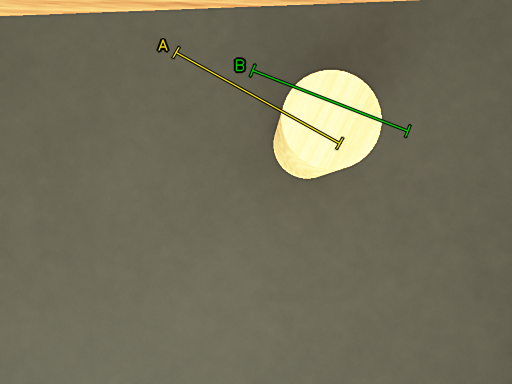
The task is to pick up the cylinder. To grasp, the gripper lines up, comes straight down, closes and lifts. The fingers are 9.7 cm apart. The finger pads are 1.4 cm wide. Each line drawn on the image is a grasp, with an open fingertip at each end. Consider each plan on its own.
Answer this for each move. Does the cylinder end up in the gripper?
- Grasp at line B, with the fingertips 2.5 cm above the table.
No
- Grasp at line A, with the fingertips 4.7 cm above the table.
No
